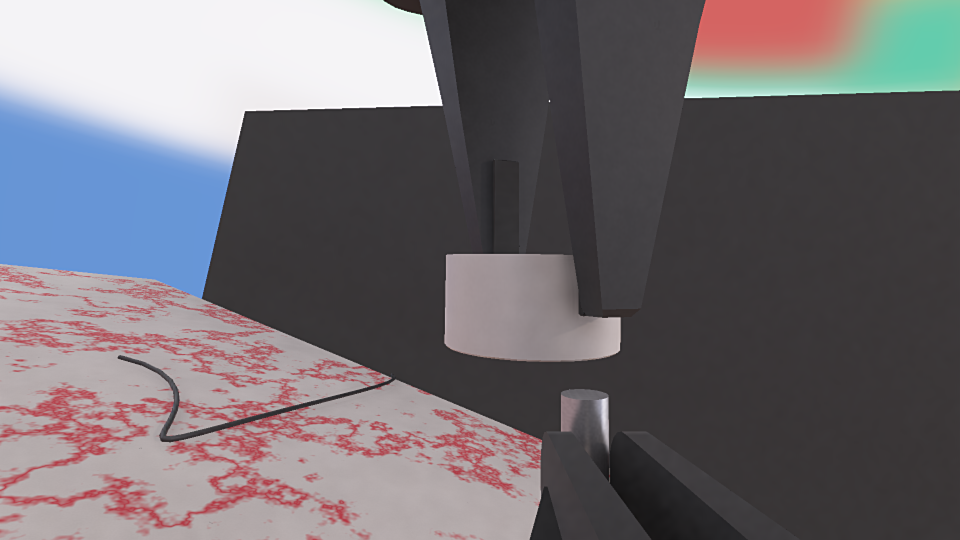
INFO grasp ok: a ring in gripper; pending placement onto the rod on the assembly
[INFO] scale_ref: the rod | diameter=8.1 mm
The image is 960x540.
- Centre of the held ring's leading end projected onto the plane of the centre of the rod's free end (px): (530, 383)
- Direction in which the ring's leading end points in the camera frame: [-0.02, 1.00, 0.00]
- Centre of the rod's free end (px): (584, 394)
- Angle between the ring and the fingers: 2.3°
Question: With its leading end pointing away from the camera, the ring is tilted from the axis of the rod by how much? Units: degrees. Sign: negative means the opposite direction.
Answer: 1.9
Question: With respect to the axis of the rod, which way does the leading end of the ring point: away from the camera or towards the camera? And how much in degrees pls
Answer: 1.9° away
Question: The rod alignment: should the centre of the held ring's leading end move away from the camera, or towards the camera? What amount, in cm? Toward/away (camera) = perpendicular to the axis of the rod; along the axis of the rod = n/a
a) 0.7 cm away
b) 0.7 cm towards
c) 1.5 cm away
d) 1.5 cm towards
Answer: b
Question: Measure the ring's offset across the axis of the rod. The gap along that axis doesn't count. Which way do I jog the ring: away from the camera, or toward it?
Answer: toward
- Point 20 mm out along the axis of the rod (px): (583, 279)
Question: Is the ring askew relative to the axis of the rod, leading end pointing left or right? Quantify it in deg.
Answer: 1.3° left
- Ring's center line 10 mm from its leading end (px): (531, 292)
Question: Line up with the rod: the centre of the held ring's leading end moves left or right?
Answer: Right
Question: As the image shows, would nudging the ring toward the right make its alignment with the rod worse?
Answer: No
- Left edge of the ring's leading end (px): (447, 340)
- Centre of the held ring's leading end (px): (530, 344)
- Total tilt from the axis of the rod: 2.3°
